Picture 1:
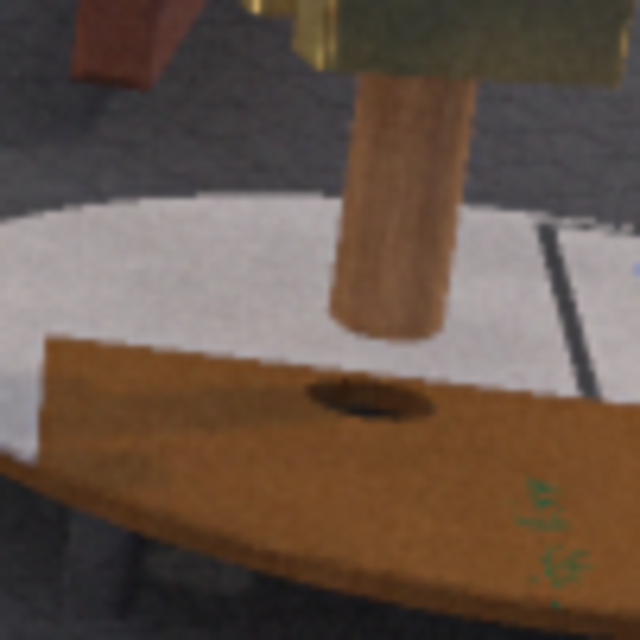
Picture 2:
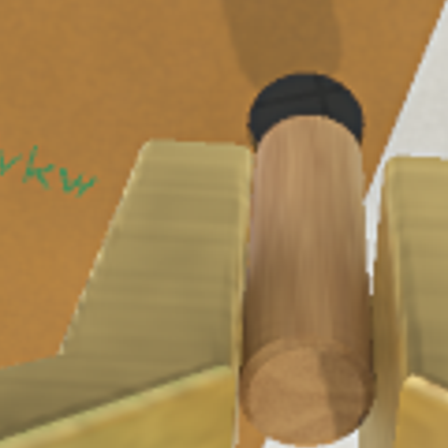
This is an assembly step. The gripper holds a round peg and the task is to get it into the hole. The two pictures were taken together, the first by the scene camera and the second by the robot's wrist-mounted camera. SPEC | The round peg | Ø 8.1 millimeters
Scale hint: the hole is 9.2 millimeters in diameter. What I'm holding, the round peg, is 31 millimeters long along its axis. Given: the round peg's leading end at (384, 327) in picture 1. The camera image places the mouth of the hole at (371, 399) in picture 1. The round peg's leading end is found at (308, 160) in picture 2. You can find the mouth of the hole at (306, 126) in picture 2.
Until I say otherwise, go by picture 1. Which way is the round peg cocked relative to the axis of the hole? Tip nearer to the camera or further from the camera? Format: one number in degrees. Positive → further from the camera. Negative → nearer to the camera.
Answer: 0.0
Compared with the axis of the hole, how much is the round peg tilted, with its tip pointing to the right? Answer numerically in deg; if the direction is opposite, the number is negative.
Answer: 0.0
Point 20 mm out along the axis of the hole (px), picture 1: (410, 116)
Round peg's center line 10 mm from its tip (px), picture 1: (404, 185)
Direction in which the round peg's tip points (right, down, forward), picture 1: [-0.13, 0.94, 0.31]
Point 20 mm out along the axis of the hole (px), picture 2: (304, 254)
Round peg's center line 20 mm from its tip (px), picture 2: (307, 299)
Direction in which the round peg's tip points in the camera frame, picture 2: [-0.01, -0.46, 0.89]
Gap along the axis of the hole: 5 mm
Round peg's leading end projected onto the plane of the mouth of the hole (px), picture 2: (309, 130)
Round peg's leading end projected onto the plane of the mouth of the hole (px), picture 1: (374, 398)
